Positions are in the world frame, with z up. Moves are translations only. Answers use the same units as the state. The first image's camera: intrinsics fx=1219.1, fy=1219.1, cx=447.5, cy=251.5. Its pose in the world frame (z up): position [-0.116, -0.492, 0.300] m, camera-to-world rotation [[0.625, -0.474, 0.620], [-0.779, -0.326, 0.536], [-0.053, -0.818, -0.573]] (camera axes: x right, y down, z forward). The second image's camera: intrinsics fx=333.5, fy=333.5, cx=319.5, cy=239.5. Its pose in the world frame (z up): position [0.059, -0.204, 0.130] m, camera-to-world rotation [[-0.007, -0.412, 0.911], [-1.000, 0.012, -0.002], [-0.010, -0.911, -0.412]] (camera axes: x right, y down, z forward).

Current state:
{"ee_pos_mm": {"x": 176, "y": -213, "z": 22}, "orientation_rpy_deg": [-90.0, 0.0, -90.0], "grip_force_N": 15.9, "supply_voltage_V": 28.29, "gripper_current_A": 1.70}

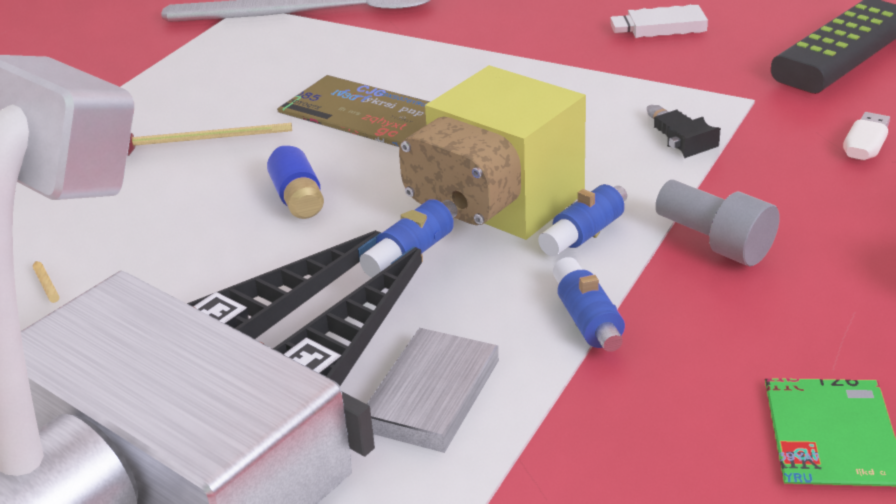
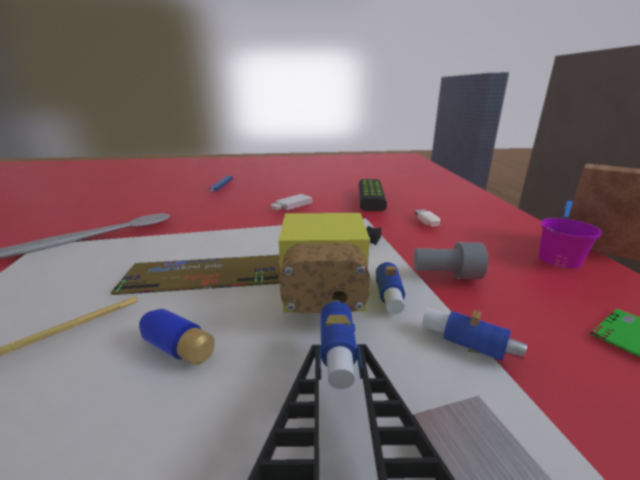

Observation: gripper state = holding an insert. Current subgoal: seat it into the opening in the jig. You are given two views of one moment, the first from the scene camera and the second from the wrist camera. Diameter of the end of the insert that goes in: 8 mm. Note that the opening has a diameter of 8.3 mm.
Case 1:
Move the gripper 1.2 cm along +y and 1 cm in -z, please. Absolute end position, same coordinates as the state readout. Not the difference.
{"x": 176, "y": -201, "z": 12}
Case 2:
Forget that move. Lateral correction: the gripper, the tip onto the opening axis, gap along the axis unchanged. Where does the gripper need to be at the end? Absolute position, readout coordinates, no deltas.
{"x": 176, "y": -215, "z": 25}
